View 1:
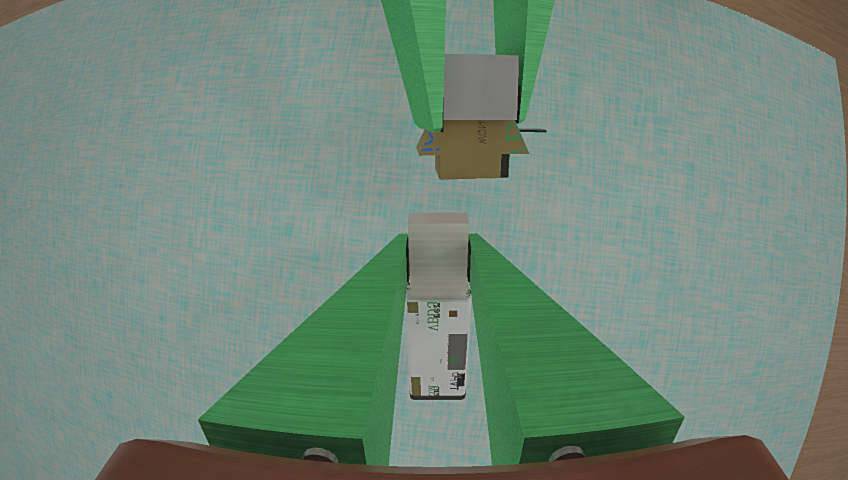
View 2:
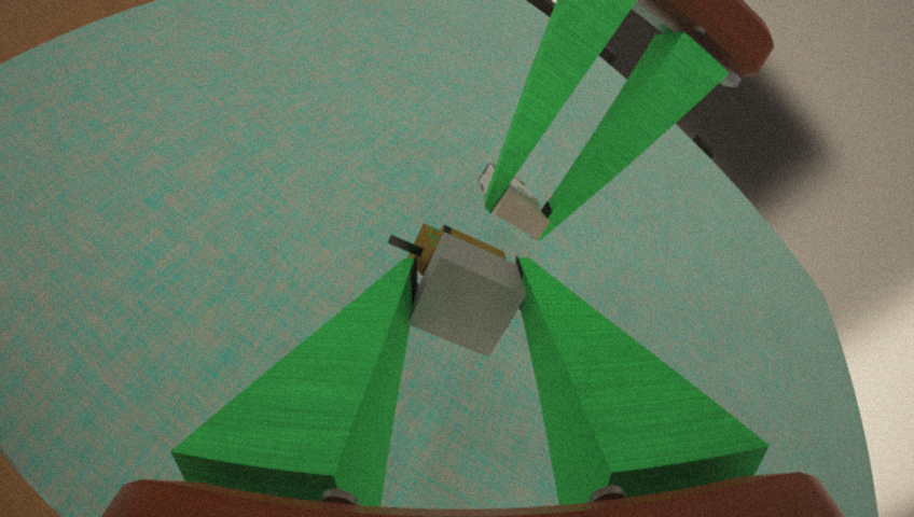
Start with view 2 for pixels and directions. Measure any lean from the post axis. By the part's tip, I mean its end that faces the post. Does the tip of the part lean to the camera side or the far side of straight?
It leans to the camera side, by 2°.
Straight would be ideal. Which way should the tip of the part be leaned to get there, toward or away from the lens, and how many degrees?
Away from the lens, 2°
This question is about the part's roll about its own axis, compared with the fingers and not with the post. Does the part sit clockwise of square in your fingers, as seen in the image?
Yes
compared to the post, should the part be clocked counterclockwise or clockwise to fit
clockwise
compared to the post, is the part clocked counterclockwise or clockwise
counterclockwise
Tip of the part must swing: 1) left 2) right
1
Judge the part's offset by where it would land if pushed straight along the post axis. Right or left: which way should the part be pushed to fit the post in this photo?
It should be pushed to the right.
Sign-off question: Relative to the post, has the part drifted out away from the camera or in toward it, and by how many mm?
Out away from the camera, 6 mm
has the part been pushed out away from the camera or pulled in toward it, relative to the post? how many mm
pushed out away from the camera, 6 mm
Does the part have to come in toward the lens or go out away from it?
in
